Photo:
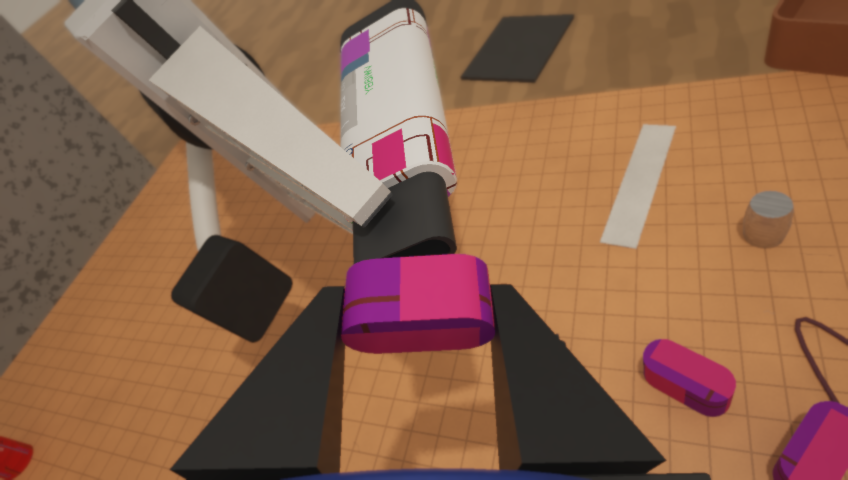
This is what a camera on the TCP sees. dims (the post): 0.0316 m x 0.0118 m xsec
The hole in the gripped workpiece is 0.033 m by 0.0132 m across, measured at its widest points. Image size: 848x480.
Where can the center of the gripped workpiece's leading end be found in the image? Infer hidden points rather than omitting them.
(417, 274)
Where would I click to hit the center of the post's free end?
(404, 262)
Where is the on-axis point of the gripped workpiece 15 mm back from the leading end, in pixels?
(417, 325)
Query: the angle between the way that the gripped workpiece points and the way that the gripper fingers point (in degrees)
0°
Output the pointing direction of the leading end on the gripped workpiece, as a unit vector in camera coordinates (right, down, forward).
[-0.02, -0.80, 0.59]
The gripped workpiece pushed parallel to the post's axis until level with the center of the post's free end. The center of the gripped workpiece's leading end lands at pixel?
(414, 251)
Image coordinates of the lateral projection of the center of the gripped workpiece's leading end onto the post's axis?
(406, 285)
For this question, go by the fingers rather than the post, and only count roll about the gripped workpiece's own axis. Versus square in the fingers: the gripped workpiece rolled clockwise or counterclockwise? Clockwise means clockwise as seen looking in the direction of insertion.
Counterclockwise
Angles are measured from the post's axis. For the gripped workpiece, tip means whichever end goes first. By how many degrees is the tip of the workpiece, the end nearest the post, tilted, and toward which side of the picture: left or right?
5° to the right
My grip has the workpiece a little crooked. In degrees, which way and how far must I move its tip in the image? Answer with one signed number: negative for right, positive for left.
5°
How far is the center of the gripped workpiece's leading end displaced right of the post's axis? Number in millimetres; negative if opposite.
+3
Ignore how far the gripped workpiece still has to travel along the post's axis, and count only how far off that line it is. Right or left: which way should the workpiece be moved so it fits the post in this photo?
left
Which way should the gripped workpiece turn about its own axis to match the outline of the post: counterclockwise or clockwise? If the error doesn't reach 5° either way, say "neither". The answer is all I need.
Counterclockwise
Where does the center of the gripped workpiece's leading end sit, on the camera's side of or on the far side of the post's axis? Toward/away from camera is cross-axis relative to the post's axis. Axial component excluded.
Camera's side
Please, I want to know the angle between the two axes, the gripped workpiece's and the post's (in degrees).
5°
